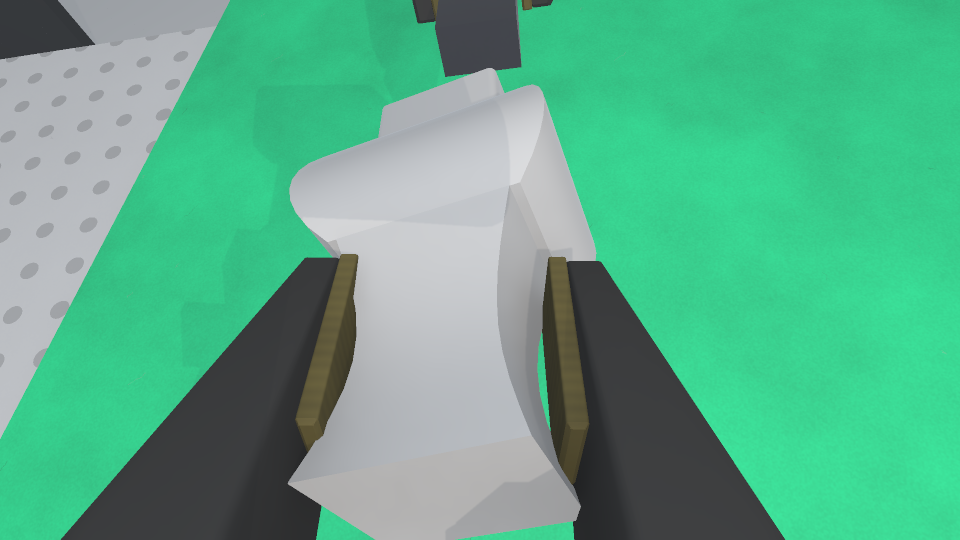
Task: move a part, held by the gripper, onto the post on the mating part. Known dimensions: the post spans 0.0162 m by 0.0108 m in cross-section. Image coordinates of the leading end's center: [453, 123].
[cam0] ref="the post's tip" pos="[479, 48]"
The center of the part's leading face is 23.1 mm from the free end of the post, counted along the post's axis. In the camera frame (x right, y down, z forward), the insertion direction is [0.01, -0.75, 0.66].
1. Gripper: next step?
Swing the part's back end 2 degrees left, pivoting on its leading end. Turn it 13 degrees clockwise, as seen from its back end. Shift the part 4 mm right and 2 mm toward the camera. Then guide it straight on.

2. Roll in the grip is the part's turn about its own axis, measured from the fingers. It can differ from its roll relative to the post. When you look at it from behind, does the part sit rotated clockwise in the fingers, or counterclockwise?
counterclockwise

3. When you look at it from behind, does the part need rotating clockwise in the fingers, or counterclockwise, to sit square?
clockwise

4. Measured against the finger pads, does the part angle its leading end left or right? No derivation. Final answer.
Left

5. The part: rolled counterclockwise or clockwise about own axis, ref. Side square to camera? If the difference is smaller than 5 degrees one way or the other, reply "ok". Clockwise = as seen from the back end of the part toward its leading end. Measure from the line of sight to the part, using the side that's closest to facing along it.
Counterclockwise

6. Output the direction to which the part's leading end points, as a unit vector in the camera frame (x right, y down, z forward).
[-0.02, -0.74, 0.67]

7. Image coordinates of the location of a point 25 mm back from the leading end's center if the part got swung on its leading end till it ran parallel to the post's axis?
[446, 220]

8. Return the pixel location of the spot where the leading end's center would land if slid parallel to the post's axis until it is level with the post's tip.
[458, 56]
